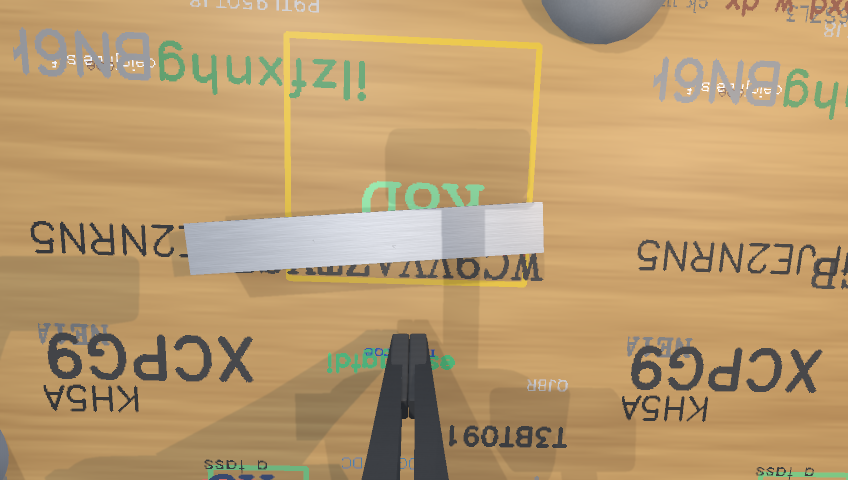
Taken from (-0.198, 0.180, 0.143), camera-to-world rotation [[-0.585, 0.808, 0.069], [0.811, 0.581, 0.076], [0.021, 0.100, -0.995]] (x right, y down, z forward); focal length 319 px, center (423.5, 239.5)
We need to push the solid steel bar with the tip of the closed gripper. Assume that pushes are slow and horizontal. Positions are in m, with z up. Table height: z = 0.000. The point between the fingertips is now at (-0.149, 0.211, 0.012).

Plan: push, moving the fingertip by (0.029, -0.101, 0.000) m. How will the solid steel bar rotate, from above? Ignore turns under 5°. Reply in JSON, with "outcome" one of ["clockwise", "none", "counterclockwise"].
{"outcome": "none"}

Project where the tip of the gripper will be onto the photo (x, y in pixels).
(167, 260)
